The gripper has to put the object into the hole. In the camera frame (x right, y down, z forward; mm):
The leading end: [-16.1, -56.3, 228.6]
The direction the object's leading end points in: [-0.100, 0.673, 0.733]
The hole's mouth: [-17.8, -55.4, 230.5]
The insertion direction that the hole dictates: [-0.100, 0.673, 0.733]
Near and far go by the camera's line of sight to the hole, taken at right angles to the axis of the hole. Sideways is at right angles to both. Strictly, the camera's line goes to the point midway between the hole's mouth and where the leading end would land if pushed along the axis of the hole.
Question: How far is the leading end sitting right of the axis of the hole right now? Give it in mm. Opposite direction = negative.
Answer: 1.5

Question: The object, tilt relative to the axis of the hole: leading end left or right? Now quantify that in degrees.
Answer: 0°

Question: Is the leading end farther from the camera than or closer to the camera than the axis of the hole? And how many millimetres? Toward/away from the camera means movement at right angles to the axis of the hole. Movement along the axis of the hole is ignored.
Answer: closer, 0.7 mm

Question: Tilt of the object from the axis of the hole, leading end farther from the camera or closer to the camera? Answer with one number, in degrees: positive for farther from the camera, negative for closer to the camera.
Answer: 0
